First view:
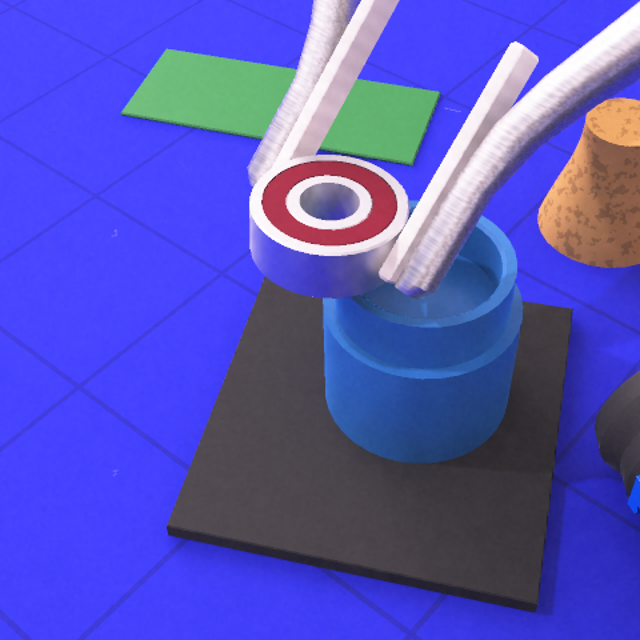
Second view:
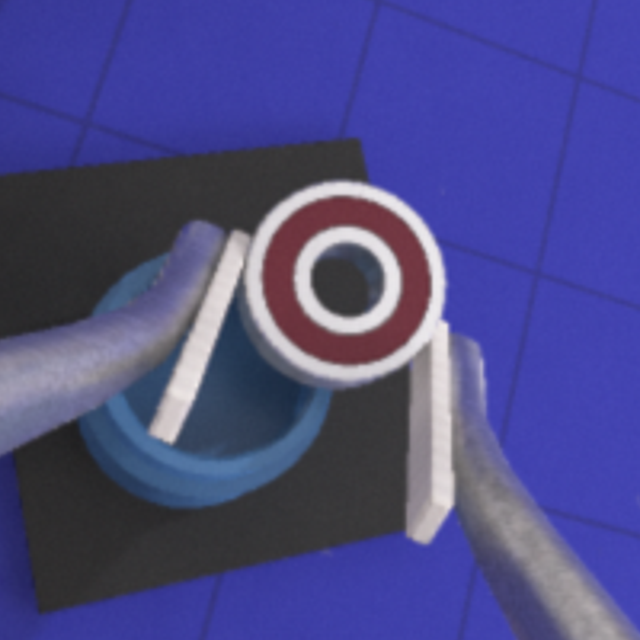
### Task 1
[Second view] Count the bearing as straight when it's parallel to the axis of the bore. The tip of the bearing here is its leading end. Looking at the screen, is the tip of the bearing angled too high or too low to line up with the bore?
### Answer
Too high
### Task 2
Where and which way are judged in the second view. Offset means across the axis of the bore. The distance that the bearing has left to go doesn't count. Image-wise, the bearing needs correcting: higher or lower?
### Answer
Lower
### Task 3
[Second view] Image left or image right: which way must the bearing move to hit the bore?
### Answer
Image left
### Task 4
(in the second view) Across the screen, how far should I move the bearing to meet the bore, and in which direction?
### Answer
13.1 mm to the left
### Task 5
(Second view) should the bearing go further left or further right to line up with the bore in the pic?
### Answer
further left
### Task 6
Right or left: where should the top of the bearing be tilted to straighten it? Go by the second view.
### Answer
right
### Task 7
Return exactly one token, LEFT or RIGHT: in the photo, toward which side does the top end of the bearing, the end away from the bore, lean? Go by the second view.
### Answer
LEFT
